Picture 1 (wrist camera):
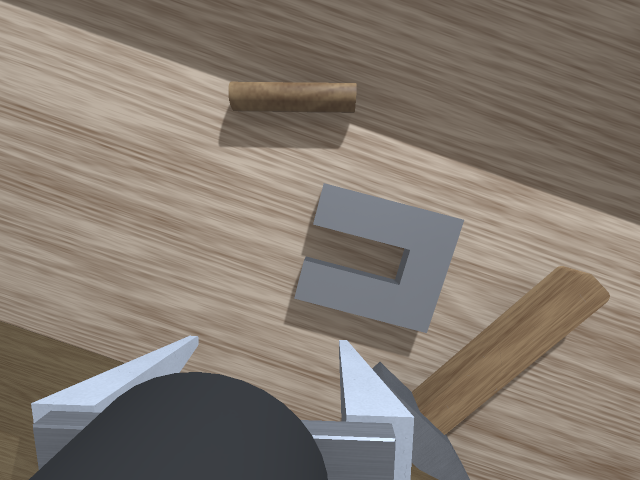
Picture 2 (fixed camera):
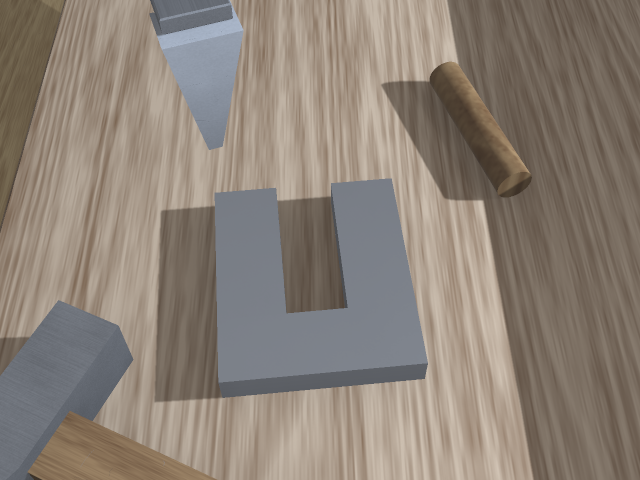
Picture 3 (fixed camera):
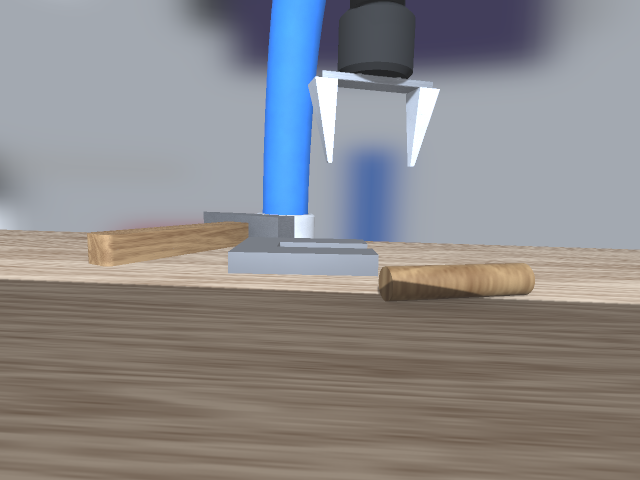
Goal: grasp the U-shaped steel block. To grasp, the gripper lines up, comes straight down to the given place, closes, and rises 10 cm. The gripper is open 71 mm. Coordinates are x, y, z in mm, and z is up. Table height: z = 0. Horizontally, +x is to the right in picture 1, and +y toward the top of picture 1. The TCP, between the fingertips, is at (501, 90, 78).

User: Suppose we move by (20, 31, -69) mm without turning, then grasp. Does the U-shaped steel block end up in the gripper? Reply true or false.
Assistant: false

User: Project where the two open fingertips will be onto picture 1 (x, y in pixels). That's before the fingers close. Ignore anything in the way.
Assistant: (266, 254) and (365, 255)

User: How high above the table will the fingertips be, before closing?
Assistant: 10 mm

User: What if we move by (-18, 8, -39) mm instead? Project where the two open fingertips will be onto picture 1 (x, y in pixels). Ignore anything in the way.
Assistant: (197, 298) and (309, 301)

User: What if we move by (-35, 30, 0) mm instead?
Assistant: (125, 281) and (267, 284)
